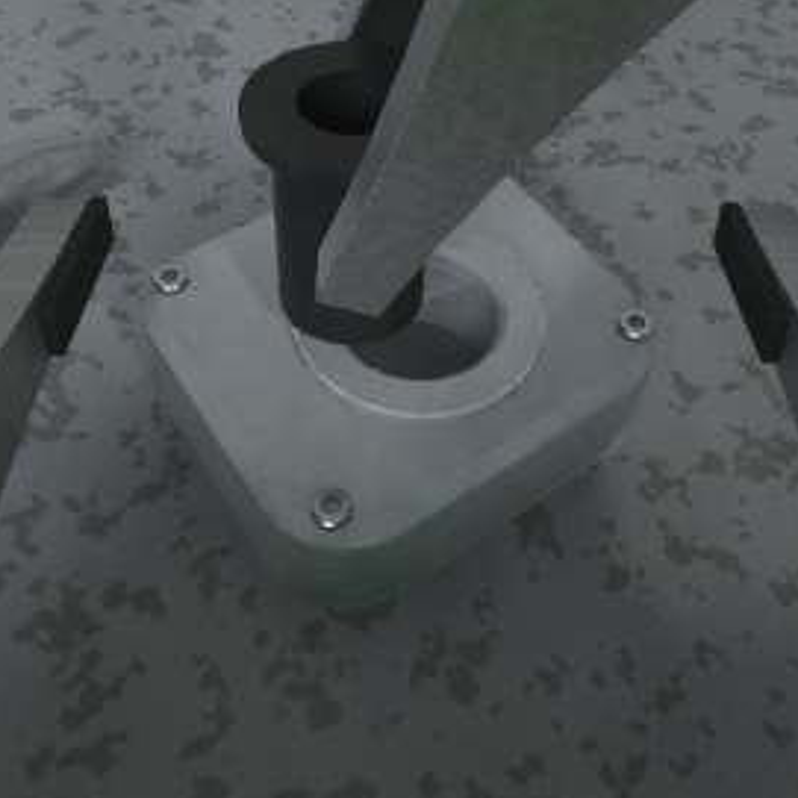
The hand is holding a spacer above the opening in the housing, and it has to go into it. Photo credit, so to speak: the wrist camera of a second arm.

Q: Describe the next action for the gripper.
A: Swing the spacer's rear end 4.9 degrees toward the camera, pivoting on its tip. Shift the spacer 8.4 mm right. Then guide it straight in.
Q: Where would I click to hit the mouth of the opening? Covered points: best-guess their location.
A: (419, 307)
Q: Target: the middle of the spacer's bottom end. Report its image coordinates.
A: (351, 291)
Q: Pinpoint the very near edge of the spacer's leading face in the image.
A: (347, 345)
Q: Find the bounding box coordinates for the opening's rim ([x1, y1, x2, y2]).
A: [338, 247, 500, 374]
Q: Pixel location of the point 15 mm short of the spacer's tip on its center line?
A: (351, 197)
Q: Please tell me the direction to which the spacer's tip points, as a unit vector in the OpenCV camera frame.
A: [-0.04, 0.75, 0.66]
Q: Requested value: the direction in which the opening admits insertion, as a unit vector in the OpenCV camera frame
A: [-0.03, 0.69, 0.72]
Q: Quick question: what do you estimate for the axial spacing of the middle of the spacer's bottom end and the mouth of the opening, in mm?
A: 2.5
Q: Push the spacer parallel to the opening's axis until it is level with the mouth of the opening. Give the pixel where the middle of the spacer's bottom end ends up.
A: (351, 304)
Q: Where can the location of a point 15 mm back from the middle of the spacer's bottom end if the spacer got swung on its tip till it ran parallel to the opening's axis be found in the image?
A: (350, 205)
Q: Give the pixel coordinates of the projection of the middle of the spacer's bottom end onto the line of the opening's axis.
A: (420, 294)
